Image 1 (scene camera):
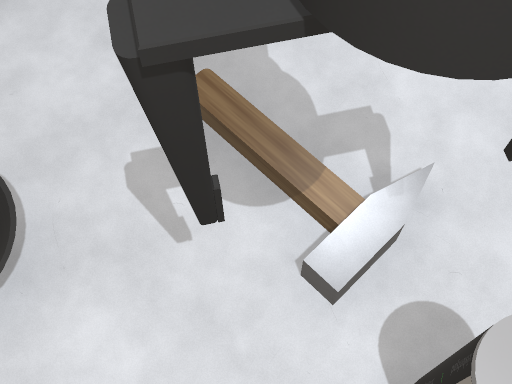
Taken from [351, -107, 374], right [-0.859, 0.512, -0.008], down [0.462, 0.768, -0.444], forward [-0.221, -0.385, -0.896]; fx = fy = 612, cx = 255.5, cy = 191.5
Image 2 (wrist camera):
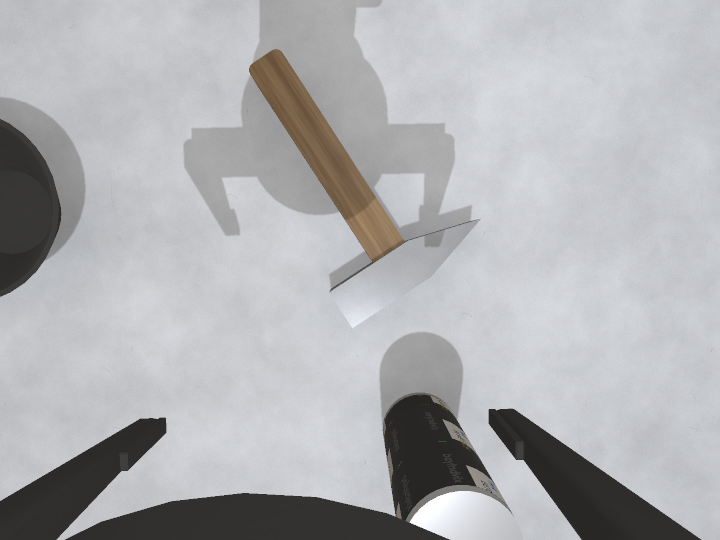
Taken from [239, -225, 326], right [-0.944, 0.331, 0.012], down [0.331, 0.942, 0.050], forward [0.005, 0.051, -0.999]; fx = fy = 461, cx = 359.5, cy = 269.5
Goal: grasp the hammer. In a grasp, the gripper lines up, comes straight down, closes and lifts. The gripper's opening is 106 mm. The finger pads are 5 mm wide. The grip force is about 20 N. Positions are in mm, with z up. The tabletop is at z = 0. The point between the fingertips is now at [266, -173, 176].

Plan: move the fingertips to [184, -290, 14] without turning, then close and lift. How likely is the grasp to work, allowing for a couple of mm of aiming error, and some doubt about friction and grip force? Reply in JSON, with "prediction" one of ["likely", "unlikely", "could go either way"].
{"prediction": "unlikely"}

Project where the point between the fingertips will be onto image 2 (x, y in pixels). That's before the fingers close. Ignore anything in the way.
[399, 127]

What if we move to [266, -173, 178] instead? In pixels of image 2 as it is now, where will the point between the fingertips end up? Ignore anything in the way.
[327, 422]

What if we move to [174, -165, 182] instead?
[608, 356]

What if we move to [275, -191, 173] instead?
[287, 376]

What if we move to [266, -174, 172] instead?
[328, 413]

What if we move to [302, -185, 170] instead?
[219, 417]

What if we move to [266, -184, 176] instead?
[317, 389]

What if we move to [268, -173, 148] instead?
[327, 394]
